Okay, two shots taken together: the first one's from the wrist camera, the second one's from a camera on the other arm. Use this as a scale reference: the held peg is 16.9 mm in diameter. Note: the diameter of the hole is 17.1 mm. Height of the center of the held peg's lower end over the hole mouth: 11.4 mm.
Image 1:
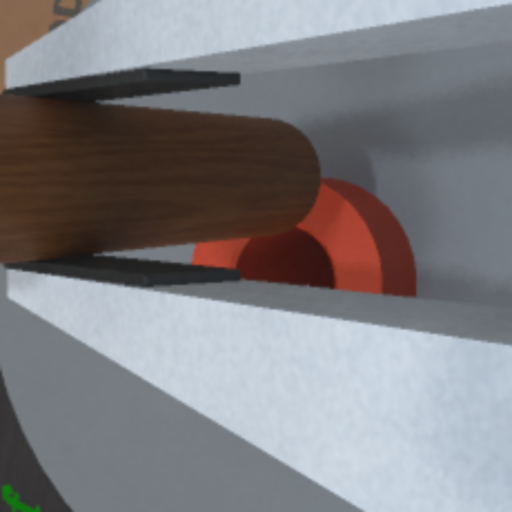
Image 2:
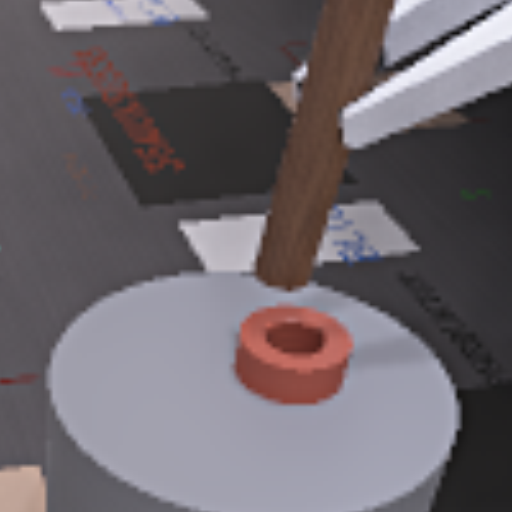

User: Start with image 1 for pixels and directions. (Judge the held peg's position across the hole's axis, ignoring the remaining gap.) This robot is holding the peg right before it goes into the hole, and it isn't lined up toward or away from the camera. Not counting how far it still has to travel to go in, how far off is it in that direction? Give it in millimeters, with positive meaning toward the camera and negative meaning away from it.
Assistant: +4 mm
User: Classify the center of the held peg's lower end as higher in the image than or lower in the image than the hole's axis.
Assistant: Higher
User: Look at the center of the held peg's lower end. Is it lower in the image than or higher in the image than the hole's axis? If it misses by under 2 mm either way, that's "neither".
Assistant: Higher
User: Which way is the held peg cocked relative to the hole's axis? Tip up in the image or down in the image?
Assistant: Up
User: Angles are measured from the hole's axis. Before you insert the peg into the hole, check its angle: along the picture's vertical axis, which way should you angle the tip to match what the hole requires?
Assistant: Down
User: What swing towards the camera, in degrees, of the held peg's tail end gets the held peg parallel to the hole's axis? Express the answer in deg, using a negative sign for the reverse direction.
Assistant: -4
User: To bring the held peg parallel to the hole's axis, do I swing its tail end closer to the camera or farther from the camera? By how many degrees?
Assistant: Farther, 4°
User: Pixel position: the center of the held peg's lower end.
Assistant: [265, 177]
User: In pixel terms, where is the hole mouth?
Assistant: [280, 280]
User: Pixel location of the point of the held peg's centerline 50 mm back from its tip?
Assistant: [67, 178]
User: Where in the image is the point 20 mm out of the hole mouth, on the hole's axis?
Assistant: [211, 285]
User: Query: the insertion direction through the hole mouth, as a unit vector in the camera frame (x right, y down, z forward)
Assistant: [0.64, 0.01, 0.77]
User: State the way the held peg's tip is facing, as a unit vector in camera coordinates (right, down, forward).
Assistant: [0.58, -0.03, 0.81]
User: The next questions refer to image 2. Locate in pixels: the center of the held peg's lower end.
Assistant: [281, 274]
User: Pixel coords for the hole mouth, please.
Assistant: [295, 336]
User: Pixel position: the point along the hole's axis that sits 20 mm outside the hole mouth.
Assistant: [307, 278]
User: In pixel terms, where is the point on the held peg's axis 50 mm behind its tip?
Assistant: [327, 113]
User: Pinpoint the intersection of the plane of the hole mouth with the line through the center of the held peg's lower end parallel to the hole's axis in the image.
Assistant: [274, 307]
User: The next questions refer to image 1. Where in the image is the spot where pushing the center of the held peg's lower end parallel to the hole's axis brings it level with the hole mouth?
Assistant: [302, 179]
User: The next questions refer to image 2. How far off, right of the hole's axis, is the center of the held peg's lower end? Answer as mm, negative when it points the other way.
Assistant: -8
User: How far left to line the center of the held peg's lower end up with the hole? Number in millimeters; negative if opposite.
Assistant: -8
